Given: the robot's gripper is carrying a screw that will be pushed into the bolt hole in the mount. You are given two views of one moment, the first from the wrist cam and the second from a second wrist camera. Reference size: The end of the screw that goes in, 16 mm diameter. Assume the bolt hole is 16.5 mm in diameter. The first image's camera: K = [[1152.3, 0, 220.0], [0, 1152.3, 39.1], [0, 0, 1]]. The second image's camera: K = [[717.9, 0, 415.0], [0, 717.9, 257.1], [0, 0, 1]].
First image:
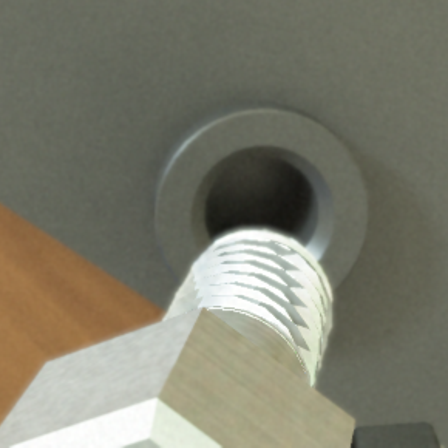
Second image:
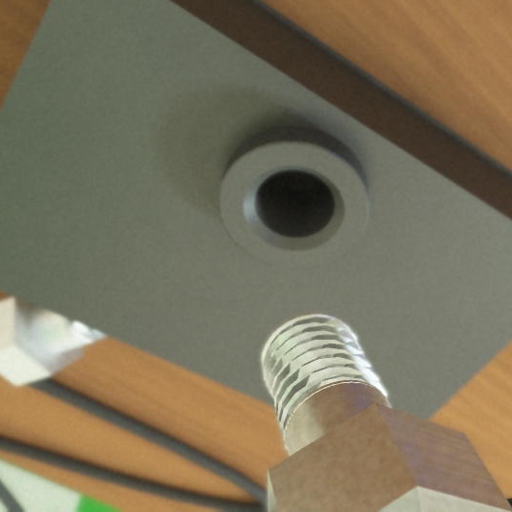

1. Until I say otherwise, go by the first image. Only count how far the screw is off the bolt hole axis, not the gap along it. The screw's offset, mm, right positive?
-3.5 mm

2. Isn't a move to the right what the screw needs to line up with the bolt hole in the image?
Yes

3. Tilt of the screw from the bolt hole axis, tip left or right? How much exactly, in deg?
Right, 17 deg

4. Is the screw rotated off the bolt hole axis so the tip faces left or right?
Right

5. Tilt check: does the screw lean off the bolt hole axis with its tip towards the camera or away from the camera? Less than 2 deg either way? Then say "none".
none

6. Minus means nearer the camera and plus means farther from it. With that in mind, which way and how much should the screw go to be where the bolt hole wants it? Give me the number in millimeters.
+3.4 mm
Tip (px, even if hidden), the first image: [261, 296]
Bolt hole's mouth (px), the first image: [263, 216]
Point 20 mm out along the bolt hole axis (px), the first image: [279, 257]
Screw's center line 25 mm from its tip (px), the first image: [209, 422]
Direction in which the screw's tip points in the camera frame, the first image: [0.21, -0.22, 0.95]
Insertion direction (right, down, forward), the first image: [-0.07, -0.10, 0.99]
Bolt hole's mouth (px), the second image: [294, 209]
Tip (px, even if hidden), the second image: [308, 352]
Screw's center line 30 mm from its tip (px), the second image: [362, 482]
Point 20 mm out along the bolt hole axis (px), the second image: [288, 267]
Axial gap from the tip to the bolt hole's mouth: 40.7 mm
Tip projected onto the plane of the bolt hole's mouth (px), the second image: [316, 218]
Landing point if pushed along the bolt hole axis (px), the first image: [232, 203]

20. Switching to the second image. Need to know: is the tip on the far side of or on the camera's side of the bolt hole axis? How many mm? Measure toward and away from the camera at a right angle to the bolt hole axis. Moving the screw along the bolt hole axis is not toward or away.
Far side, 1.5 mm
